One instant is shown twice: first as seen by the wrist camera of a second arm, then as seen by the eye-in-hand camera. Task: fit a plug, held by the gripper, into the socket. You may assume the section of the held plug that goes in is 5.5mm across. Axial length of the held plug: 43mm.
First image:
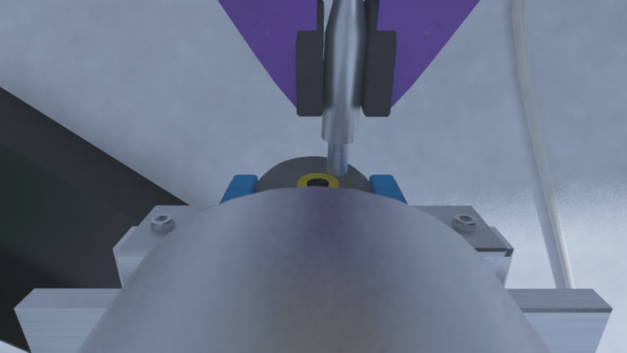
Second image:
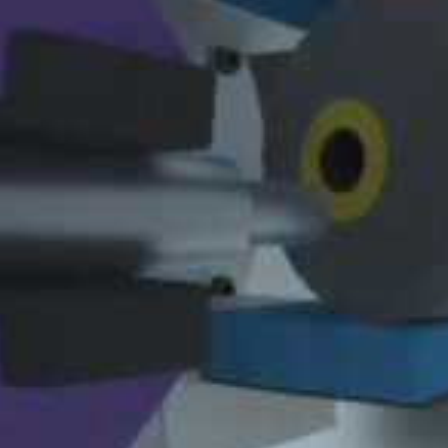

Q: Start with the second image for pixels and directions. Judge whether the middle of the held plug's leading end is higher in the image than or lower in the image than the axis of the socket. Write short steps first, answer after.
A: Tip at (313, 213), socket at (342, 160)
Gap along the axis ≈ 3.5 mm
Pushed straight in, it lands at (340, 214)
Its miss has a component of 53.9 px toward the bottom of the picture
Scale that way ≈ 10.74 px/mm
Offset = 53.9 / 10.74 = 5.0 mm
Final answer: lower
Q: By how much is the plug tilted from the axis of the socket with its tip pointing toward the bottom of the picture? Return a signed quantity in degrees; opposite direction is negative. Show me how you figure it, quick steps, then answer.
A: Tip at (313, 213)
30 mm back along its center line: (11, 209)
If it were straight, that would be at (15, 199)
The difference has a component of 11.1 px toward the bottom of the picture
At about 15.0 px/mm, that's 11.1 / 15.0 = 0.7 mm
Its back end leans asin(0.7 / 30) = 1° that way, so its tip points toward the top of the picture
Final answer: -1
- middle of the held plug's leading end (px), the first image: (336, 173)
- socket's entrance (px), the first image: (317, 183)
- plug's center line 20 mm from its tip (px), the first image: (341, 102)
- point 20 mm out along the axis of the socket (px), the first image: (318, 115)
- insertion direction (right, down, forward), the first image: [0.00, 0.85, 0.52]
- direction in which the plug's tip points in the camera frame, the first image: [-0.02, 0.84, 0.54]
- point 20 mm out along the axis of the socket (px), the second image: (170, 141)
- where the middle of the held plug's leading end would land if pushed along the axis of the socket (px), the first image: (336, 184)
